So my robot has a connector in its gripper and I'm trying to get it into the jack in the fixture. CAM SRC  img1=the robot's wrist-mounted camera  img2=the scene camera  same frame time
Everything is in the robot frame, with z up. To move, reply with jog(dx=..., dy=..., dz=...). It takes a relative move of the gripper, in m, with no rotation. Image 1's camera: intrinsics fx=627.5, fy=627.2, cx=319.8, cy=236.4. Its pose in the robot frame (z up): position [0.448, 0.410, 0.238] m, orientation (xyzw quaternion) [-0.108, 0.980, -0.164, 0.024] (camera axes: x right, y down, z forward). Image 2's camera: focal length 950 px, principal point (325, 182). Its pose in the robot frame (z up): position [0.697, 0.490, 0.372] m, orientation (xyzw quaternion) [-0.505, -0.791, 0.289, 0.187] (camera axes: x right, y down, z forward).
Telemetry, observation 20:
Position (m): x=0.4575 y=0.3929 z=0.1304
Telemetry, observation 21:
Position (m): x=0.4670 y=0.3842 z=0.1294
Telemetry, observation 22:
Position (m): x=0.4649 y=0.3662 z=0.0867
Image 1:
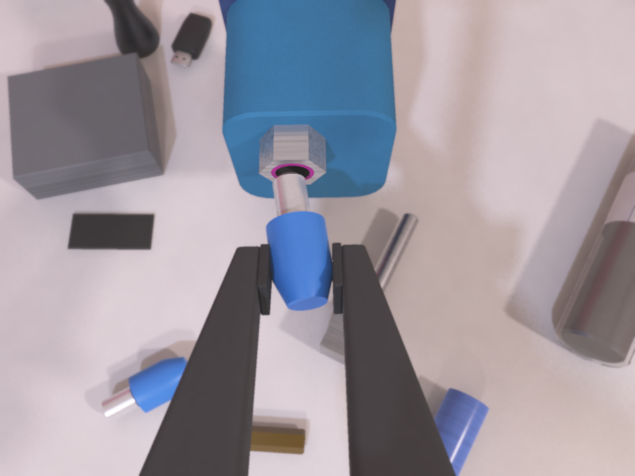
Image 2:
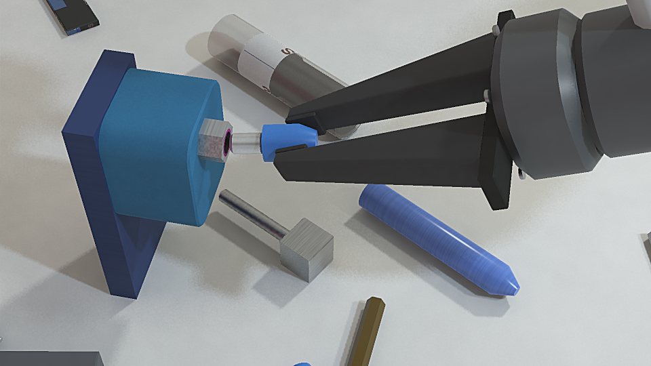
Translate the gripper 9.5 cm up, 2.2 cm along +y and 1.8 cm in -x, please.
jog(dx=-0.0180, dy=0.0220, dz=0.0950)

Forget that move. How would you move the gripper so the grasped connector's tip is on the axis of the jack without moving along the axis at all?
jog(dx=-0.0011, dy=-0.0003, dz=-0.0009)

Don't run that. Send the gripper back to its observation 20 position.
jog(dx=-0.0074, dy=0.0267, dz=0.0437)
